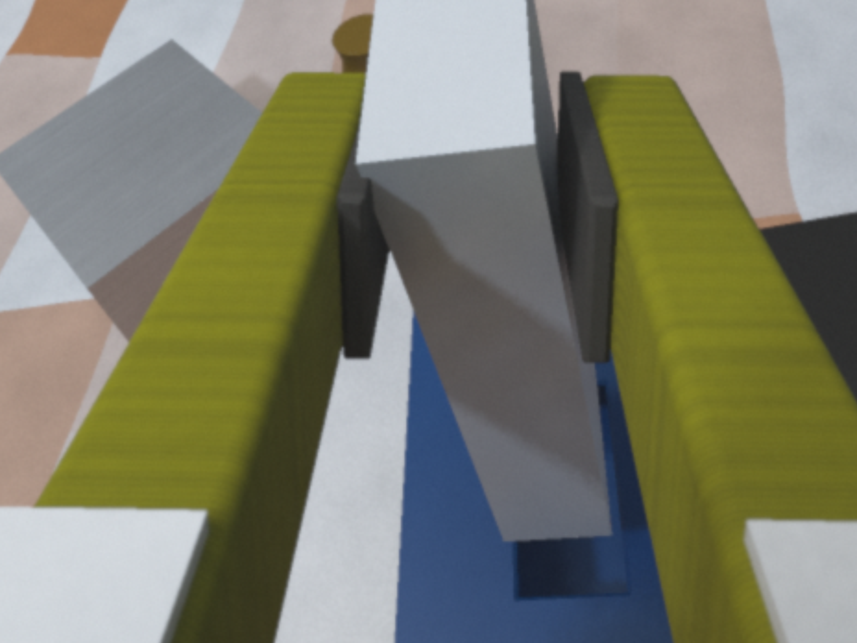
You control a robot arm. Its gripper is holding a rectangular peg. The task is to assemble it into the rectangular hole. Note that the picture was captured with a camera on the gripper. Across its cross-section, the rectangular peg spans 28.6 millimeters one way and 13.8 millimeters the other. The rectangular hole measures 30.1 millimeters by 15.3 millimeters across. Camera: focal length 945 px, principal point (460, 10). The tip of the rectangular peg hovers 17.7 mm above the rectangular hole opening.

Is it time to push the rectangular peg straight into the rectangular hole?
Yes. It's lined up and straight, so guide it straight in.

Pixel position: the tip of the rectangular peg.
(550, 427)

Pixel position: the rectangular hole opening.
(564, 482)

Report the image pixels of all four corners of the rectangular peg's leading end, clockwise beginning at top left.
(499, 336), (591, 329), (612, 535), (503, 541)

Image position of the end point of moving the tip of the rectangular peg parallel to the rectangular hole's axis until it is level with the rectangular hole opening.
(564, 481)

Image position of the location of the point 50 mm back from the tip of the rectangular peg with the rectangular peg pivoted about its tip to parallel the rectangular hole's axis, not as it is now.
(493, 206)
